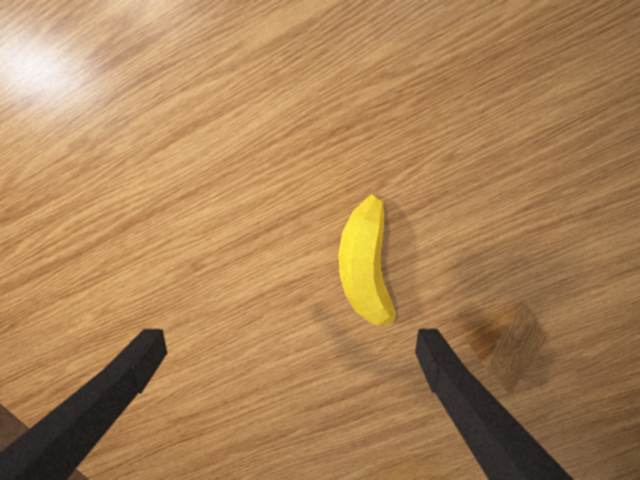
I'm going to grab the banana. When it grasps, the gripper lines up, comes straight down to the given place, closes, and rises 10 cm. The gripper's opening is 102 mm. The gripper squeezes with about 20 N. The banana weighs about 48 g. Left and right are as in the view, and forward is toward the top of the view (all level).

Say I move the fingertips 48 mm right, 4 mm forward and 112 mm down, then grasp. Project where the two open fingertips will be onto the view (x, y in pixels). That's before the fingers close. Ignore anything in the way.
(299, 237) and (436, 237)

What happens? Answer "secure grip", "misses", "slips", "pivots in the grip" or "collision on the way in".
secure grip

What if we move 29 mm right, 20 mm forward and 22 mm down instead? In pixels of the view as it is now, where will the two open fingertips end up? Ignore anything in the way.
(244, 272) and (470, 273)

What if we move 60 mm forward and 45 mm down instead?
(186, 173) and (401, 175)

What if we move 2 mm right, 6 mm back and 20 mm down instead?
(192, 322) and (406, 322)
